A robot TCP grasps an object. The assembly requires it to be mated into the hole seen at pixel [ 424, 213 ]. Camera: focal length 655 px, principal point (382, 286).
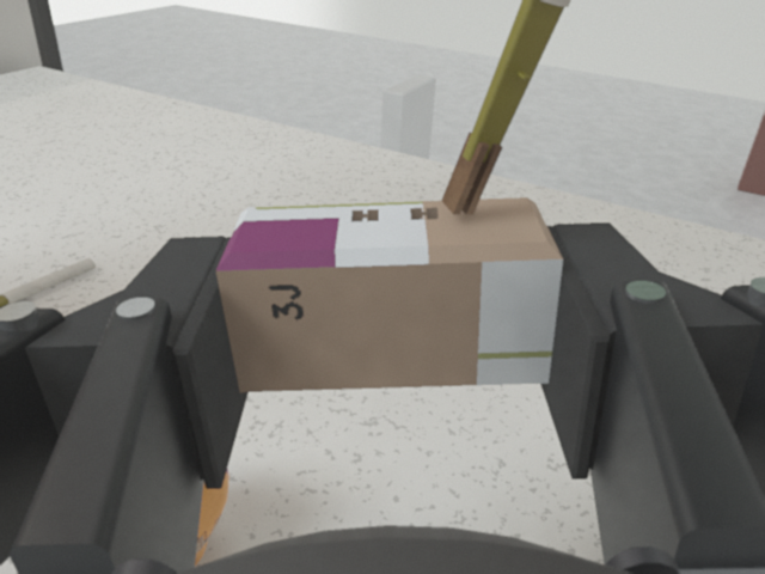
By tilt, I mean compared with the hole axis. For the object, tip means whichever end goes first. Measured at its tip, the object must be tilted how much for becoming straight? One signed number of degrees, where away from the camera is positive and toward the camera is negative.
-3°
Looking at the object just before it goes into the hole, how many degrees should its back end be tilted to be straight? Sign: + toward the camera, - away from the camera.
-3°
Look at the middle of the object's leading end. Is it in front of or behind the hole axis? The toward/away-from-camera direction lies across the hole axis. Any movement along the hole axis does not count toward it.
in front
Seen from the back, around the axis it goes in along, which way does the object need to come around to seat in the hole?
Clockwise
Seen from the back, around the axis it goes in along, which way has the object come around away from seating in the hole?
Counterclockwise
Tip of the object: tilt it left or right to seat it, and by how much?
Right by 20°
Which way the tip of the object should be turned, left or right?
It should be turned to the right.
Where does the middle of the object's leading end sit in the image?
(456, 208)
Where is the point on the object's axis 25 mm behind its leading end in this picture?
(527, 41)
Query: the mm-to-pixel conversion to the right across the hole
6.6
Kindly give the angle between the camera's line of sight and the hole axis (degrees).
65°
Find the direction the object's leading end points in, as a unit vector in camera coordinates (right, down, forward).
[-0.29, 0.78, 0.56]
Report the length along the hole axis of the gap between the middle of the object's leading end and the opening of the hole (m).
0.0017 m
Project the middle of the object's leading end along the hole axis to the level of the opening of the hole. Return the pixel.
(456, 218)
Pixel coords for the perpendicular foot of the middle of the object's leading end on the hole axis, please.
(424, 202)
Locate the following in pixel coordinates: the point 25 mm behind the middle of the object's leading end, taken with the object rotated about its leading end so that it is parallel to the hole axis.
(460, 28)
